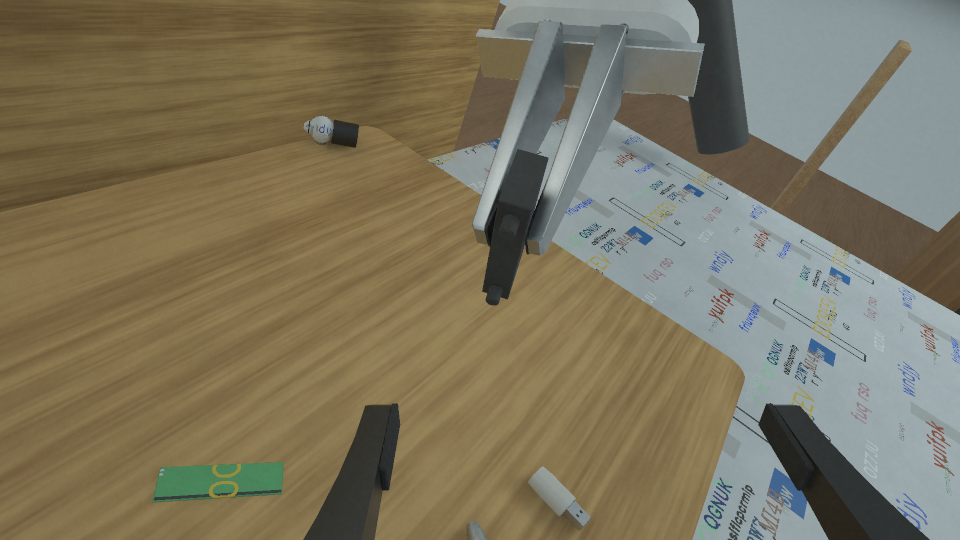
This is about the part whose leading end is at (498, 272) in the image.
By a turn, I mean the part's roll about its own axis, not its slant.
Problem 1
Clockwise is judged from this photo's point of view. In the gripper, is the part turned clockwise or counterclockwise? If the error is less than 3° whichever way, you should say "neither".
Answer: clockwise
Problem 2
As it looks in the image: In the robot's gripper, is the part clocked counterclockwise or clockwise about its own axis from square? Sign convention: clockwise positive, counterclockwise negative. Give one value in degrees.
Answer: 14
